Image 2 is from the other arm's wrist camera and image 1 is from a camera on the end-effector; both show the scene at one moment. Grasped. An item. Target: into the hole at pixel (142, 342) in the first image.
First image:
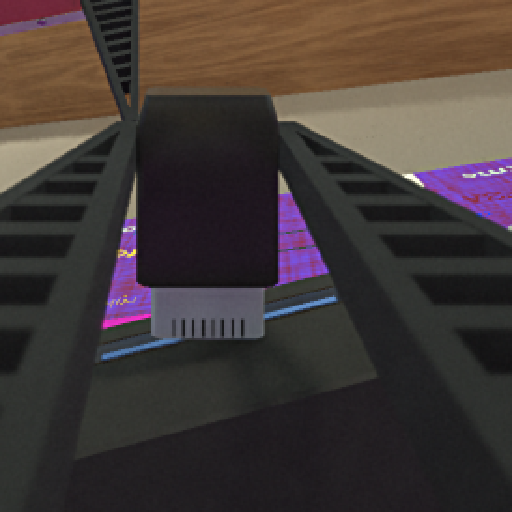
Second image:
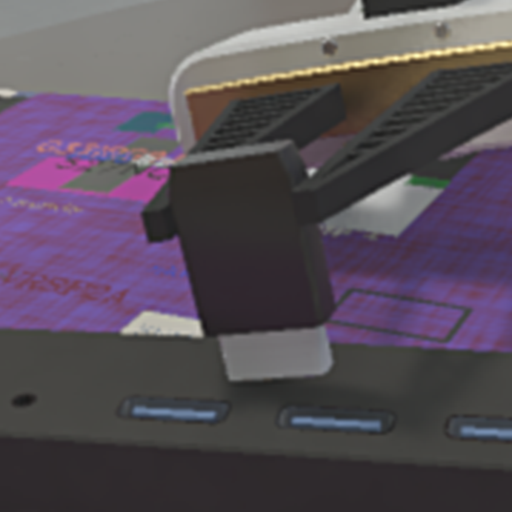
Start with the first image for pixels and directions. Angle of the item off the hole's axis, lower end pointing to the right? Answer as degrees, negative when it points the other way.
-10
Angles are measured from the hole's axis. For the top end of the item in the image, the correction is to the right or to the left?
left
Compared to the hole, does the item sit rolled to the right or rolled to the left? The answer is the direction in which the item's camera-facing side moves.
left
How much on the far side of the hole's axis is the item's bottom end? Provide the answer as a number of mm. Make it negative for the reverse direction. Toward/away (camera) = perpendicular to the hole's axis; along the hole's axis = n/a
-10.6
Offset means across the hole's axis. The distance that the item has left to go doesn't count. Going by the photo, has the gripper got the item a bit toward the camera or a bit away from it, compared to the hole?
A bit toward the camera, 10.6 mm.
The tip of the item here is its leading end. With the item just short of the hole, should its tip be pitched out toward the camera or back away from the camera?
Out toward the camera
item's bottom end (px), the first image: [207, 329]
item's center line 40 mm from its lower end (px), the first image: [207, 130]
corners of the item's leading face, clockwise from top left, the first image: [152, 319], [260, 319], [265, 339], [150, 339]
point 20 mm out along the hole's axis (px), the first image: [125, 247]
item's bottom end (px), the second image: [280, 371]
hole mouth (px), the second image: [335, 419]
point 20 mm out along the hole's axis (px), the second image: [330, 333]
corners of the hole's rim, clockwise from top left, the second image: [284, 406], [394, 412], [388, 432], [276, 425]
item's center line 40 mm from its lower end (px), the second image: [238, 190]
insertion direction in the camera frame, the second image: [0.01, 0.83, 0.56]
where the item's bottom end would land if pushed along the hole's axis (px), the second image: [281, 388]
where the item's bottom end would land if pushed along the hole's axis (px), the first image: [211, 350]
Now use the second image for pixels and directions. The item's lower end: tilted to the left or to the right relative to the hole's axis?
right
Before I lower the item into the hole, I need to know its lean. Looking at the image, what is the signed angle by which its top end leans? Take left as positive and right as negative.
8°
